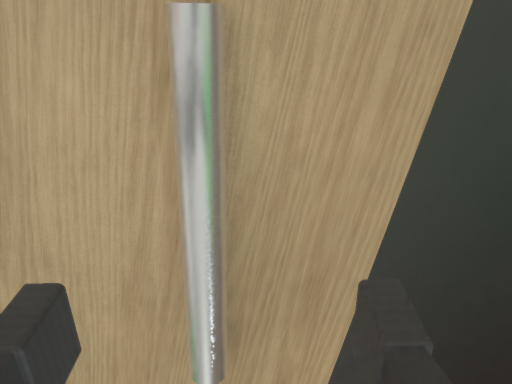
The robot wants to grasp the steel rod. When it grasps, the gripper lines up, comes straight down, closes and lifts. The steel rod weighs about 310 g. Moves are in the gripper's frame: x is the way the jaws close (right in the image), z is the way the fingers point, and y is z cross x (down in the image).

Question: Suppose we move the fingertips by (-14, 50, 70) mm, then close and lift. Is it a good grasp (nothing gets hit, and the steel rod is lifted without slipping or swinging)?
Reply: Yes

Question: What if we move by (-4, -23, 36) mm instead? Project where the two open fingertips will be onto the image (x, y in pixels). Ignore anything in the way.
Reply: (93, 166) and (318, 163)

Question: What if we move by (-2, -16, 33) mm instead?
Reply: (103, 195) and (327, 192)

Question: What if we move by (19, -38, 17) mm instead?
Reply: (155, 136) and (438, 133)

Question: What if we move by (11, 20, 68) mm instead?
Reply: (181, 235) and (340, 233)
